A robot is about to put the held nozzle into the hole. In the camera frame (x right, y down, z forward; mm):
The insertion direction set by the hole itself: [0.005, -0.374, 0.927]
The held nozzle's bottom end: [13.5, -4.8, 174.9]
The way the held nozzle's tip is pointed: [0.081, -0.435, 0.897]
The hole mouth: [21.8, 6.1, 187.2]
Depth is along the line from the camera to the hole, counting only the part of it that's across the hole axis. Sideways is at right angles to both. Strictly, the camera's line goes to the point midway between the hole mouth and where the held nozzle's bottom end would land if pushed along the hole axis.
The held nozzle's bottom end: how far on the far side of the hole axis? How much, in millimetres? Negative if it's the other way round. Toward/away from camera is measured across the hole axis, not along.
-16

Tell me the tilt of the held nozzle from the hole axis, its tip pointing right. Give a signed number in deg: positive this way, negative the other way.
5

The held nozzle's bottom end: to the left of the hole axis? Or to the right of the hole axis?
left

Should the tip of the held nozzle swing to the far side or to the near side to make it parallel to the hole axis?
far side
